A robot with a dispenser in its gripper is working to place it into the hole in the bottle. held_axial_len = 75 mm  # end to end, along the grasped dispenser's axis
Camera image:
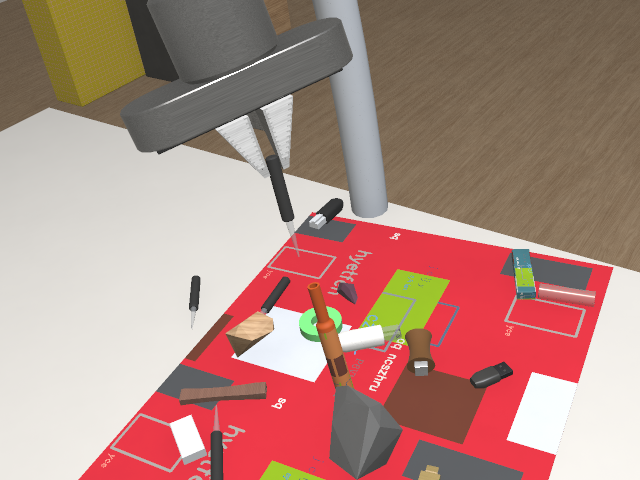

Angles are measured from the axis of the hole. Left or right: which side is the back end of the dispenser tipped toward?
Right
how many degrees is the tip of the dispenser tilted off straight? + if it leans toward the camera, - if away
+4°
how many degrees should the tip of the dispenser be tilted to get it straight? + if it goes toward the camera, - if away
-4°
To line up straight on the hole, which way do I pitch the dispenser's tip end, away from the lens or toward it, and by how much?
Away from the lens, 4°
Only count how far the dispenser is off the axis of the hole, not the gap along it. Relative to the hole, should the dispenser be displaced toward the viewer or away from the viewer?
Toward the viewer
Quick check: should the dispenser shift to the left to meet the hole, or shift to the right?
It should shift to the right.
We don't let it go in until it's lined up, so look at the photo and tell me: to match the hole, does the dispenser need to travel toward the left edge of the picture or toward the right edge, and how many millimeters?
Toward the right edge, 3.8 mm
